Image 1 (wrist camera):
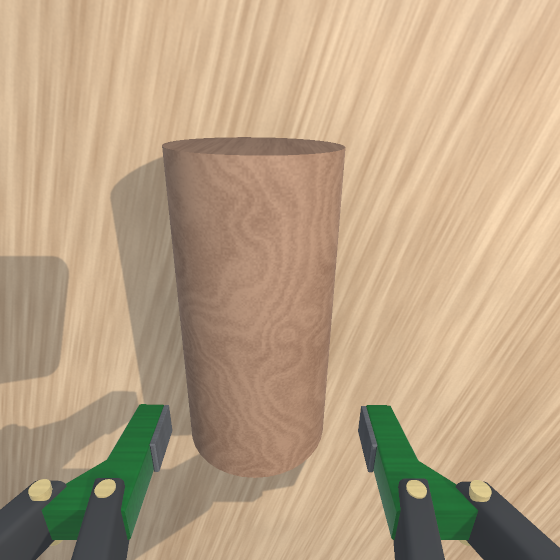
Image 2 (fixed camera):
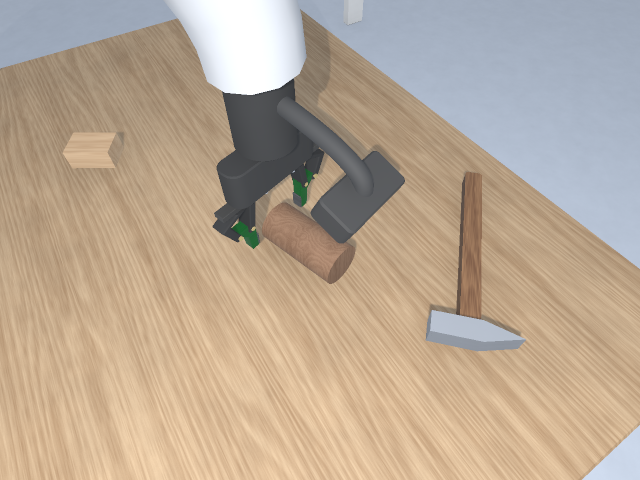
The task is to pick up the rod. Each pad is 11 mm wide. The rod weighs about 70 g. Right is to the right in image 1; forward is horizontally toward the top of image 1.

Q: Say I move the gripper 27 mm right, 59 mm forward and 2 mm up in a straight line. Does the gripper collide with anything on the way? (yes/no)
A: yes
